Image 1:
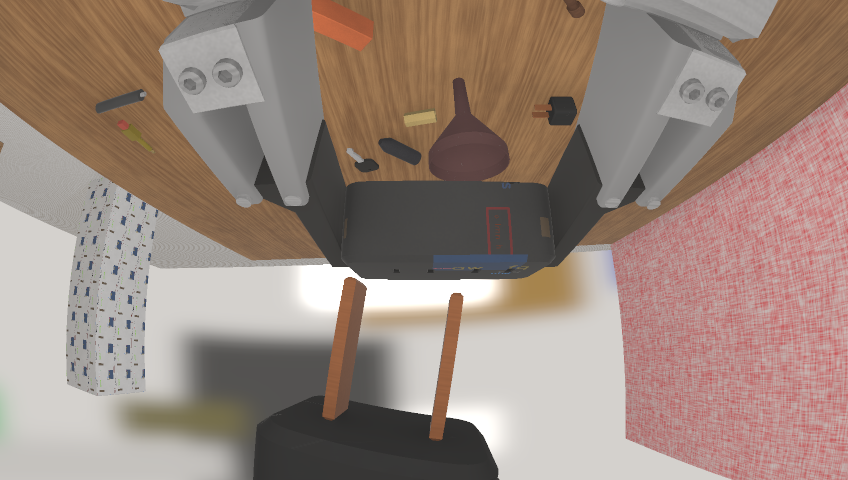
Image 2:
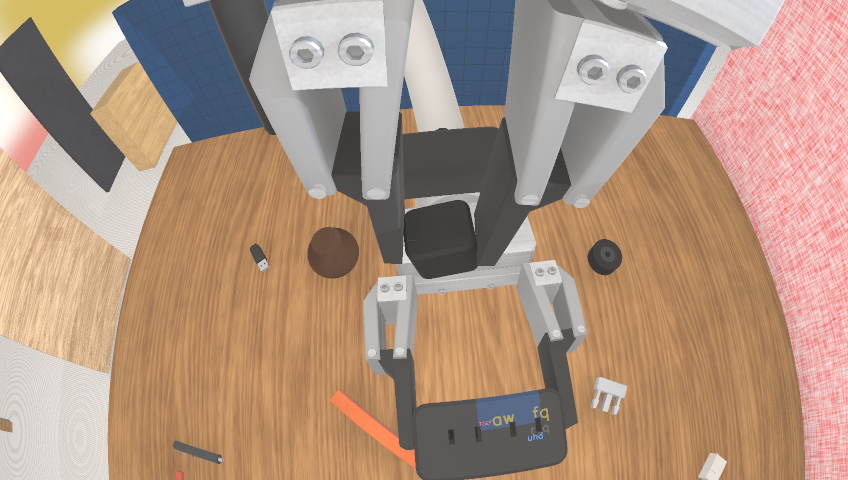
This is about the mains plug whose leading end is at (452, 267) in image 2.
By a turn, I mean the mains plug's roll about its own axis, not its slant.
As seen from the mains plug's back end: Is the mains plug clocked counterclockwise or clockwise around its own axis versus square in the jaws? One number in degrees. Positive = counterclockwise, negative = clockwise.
+8

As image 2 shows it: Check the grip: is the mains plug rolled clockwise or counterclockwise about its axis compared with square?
Counterclockwise

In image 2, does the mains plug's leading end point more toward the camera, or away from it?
Away
